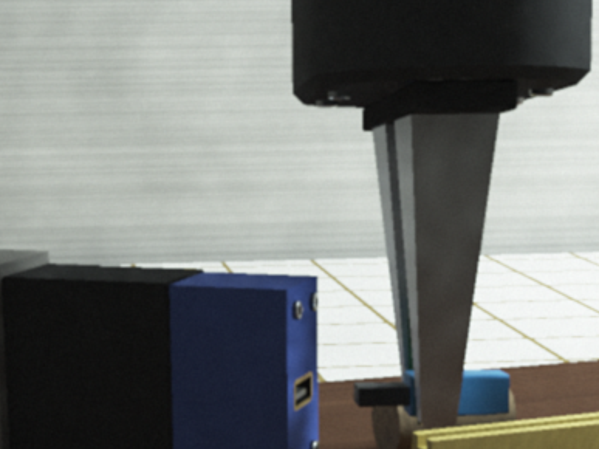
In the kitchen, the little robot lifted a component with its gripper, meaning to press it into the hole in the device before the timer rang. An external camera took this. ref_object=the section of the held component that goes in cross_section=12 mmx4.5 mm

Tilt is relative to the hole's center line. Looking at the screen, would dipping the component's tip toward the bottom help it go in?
No
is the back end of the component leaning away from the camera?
yes
